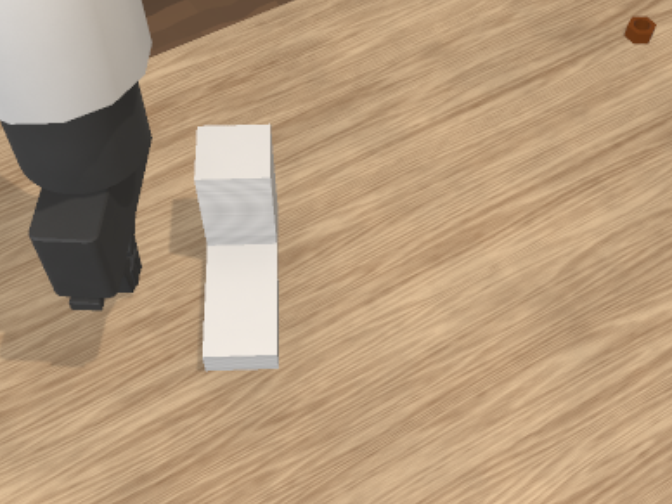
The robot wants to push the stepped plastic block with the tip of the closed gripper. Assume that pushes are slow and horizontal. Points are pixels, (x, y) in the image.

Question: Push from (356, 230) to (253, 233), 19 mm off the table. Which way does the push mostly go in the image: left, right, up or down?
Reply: left

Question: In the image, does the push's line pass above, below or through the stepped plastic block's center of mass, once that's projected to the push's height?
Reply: Through it

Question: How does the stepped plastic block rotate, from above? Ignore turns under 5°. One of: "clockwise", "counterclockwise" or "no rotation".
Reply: no rotation
